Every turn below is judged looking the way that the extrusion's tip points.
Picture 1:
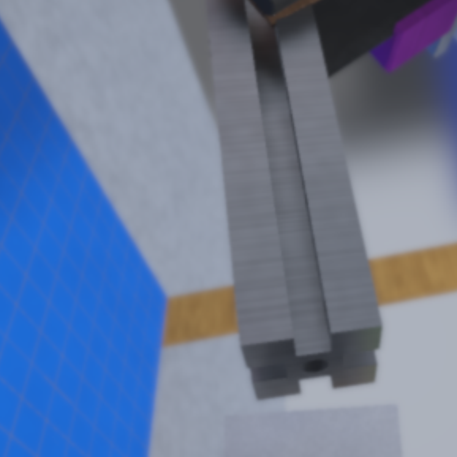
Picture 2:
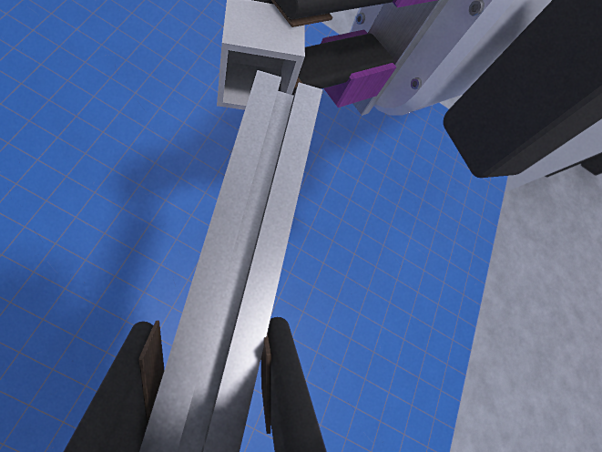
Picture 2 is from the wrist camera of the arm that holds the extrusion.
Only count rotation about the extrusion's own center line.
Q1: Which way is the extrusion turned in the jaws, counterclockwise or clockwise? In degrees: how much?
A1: 6° clockwise
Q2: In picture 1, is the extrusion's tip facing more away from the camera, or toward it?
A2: toward
